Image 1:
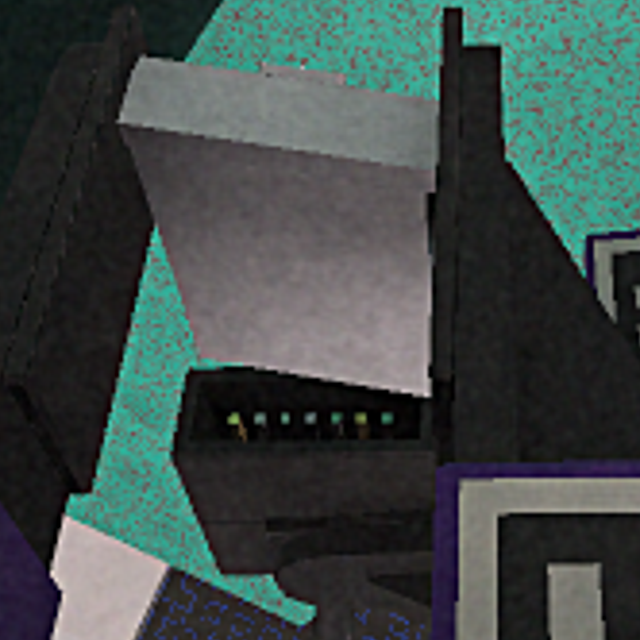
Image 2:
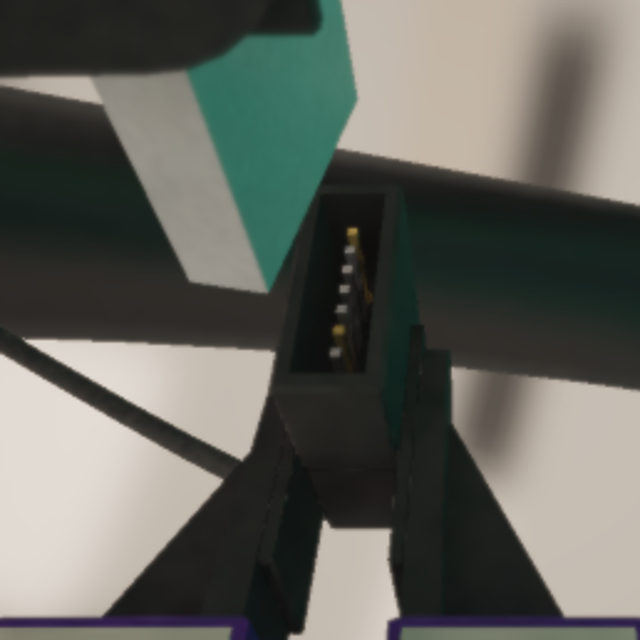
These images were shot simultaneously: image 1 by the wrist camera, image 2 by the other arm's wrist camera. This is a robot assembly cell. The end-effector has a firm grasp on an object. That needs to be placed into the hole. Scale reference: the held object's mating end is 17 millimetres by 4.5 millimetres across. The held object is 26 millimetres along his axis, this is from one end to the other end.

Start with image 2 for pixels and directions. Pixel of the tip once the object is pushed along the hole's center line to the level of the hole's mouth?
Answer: (317, 303)

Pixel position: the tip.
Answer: (283, 185)

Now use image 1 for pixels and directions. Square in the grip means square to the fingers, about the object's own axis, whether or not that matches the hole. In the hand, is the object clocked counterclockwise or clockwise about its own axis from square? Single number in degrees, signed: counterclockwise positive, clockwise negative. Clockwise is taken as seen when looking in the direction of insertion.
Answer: -11.0

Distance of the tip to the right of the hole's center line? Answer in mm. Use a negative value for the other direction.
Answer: 2.2

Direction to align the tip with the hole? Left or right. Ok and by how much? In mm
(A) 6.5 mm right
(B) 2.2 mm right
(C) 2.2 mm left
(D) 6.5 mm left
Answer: C

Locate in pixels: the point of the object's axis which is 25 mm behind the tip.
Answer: (284, 122)

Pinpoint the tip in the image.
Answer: (327, 351)

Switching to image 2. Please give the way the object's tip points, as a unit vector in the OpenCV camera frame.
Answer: [0.00, 0.56, 0.83]

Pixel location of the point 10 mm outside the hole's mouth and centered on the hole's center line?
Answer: (315, 171)

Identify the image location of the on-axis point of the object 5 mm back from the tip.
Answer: (262, 116)

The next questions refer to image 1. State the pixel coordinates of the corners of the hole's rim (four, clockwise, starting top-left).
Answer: (200, 380), (423, 378), (420, 439), (188, 441)

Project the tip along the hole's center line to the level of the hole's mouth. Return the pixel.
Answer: (341, 425)

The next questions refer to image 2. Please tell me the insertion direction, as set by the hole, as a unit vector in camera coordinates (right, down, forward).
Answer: [0.00, 0.56, 0.83]

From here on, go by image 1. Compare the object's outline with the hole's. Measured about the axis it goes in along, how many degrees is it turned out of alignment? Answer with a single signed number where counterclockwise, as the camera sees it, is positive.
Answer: -11.0 degrees

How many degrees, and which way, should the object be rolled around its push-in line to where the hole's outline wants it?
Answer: 11.0° counterclockwise.

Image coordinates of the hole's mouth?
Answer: (308, 409)

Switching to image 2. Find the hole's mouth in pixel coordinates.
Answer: (341, 275)

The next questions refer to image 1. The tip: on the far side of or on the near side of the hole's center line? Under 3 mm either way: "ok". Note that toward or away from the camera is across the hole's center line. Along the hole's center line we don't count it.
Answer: ok

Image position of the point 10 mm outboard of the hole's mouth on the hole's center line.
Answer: (293, 343)
